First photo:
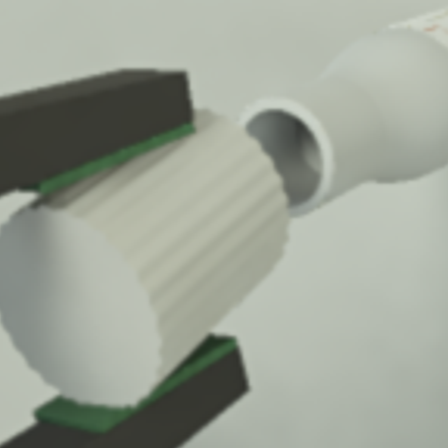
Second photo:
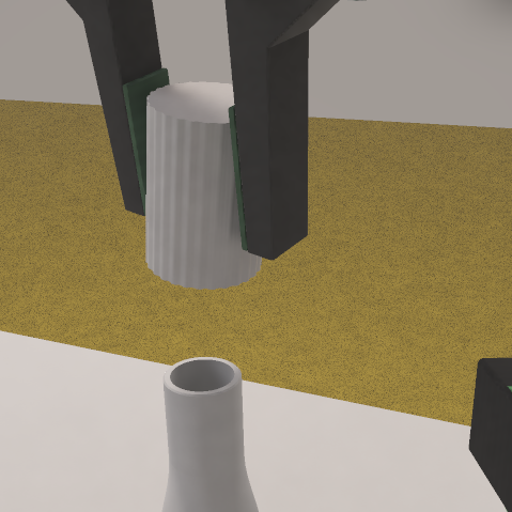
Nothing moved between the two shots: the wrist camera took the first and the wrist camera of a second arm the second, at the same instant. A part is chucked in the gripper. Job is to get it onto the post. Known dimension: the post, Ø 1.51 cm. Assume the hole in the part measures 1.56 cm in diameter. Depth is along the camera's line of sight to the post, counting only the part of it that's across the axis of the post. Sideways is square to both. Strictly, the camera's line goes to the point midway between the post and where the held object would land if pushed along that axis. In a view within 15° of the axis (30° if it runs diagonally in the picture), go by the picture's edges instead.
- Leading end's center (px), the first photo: [209, 197]
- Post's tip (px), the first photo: [280, 158]
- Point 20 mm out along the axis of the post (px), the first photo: [206, 192]
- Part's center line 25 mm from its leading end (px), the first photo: [95, 291]
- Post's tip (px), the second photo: [202, 374]
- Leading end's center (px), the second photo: [203, 259]
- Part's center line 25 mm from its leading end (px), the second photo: [210, 128]
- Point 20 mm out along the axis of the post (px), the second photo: [196, 278]
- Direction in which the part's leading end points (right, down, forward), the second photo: [-0.06, 0.85, 0.52]
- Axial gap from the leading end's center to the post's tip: 23.0 mm
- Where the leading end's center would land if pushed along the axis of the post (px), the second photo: [209, 370]
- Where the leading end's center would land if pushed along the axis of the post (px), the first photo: [295, 157]
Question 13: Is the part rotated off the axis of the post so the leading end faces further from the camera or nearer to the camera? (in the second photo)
Further
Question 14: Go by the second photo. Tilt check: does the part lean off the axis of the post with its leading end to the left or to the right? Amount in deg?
Left, 5°
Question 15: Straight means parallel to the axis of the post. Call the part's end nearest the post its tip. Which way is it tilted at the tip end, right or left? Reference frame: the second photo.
left
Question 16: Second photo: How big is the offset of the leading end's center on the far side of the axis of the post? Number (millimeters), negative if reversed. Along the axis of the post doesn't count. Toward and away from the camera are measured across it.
1.6
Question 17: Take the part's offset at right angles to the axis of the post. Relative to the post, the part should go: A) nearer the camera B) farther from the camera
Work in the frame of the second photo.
A
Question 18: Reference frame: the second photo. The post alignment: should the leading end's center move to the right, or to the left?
Left
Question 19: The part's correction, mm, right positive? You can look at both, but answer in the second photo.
-1.4 mm
